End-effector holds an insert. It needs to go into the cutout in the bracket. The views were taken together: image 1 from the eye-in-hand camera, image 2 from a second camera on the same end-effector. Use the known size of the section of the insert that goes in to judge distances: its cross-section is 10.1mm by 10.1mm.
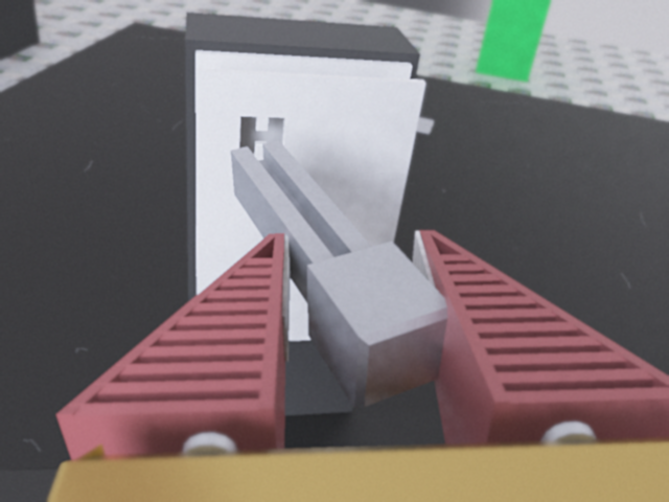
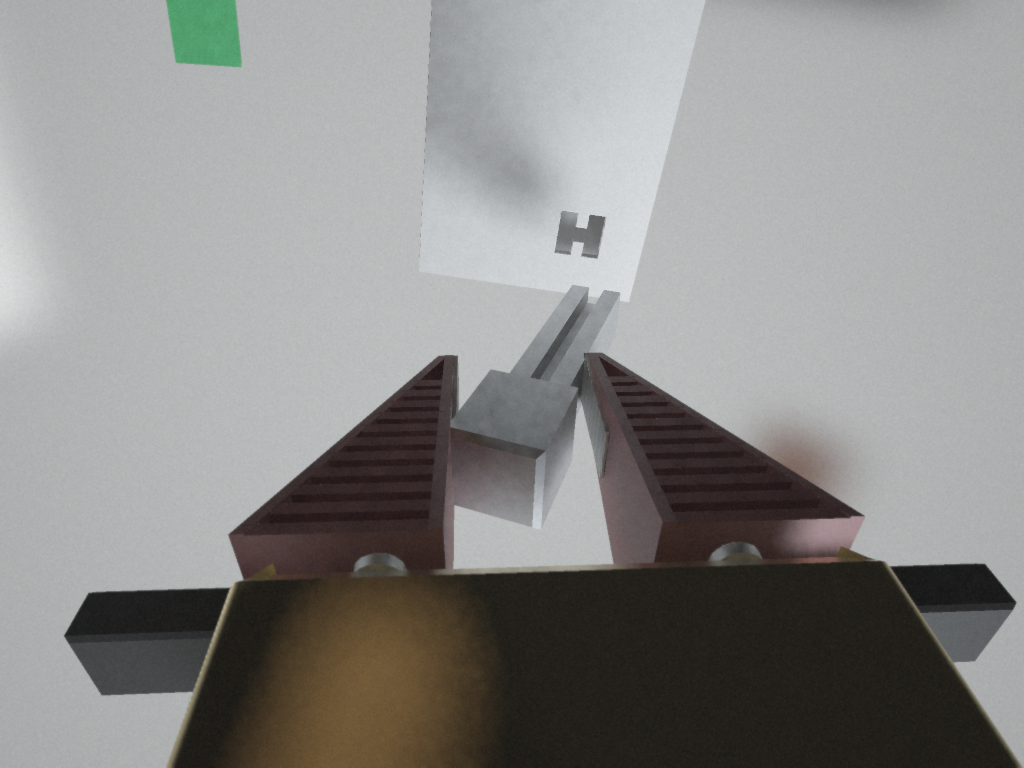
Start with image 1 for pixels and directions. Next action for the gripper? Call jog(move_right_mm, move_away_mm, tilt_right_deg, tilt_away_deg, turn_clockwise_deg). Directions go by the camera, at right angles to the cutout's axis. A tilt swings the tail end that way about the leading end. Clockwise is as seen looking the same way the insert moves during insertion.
jog(2.4, 6.5, -16, -4, 6)

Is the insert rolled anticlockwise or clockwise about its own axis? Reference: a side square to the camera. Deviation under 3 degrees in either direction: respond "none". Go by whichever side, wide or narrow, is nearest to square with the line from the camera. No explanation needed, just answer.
clockwise
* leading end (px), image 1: (256, 167)
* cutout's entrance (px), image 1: (262, 137)
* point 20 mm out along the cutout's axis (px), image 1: (270, 178)
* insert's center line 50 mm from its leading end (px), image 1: (377, 325)
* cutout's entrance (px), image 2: (579, 235)
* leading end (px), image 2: (594, 310)
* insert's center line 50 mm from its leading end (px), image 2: (512, 449)
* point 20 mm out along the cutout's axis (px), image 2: (581, 269)
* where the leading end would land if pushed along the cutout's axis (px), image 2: (590, 259)
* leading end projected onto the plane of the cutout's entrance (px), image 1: (247, 114)
